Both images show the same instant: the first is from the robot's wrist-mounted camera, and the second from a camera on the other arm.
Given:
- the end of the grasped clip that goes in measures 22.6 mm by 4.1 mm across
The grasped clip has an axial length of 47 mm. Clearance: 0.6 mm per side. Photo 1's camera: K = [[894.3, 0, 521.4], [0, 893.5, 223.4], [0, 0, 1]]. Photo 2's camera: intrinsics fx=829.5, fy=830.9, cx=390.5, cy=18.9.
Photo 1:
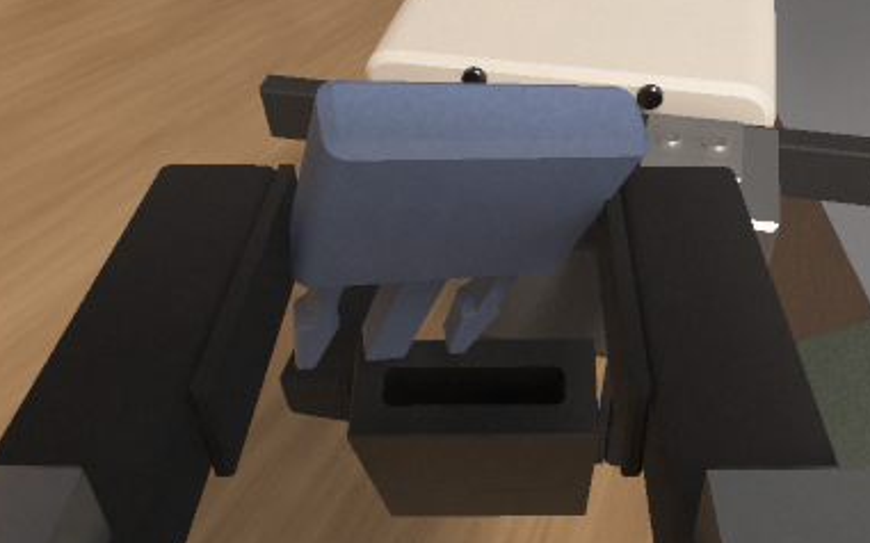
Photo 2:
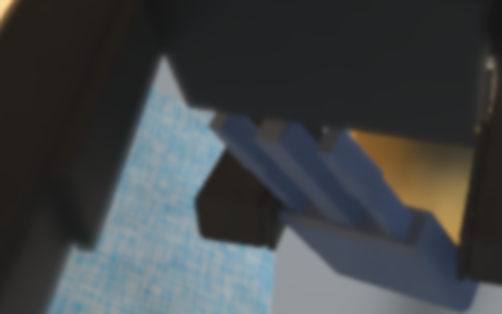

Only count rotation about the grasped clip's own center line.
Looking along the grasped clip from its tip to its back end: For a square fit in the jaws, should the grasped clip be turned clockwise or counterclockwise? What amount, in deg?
13° counterclockwise
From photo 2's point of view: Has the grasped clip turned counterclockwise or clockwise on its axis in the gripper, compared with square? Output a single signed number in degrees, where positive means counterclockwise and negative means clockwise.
-13
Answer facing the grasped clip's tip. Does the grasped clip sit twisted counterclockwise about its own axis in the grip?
No
